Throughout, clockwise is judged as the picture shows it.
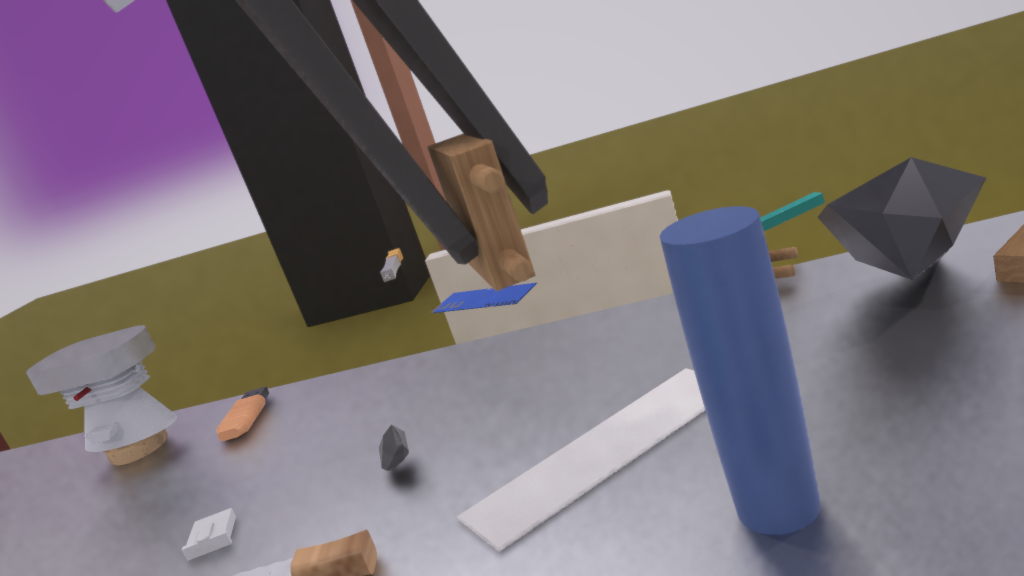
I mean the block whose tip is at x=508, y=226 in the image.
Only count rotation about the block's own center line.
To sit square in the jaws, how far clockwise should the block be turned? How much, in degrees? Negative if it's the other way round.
-16
